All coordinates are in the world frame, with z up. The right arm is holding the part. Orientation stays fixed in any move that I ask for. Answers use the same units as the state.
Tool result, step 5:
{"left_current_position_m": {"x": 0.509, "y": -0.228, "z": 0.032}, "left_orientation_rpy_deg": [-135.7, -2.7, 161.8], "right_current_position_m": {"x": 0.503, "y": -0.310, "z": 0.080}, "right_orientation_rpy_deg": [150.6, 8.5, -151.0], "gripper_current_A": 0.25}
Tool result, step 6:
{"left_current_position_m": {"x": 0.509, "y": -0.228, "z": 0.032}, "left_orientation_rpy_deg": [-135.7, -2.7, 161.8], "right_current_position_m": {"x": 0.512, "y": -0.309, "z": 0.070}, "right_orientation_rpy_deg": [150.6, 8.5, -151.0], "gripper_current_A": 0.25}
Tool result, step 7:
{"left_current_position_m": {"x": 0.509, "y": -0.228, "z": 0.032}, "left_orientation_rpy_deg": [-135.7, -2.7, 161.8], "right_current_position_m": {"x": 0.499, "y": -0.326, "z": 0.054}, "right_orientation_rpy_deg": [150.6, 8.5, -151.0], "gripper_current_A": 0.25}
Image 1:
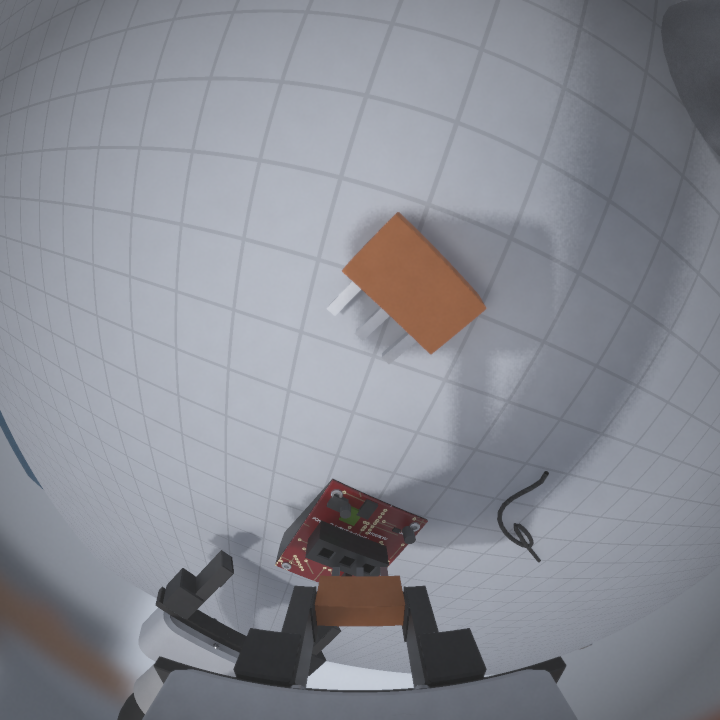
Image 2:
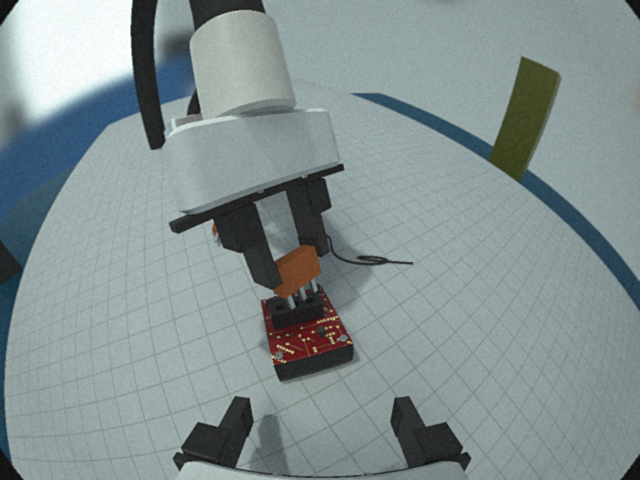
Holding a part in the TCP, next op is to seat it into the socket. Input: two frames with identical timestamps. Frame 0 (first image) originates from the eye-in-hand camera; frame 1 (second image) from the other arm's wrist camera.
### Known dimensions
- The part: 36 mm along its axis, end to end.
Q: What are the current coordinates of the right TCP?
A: {"x": 0.499, "y": -0.326, "z": 0.054}
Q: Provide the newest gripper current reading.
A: 0.25 A
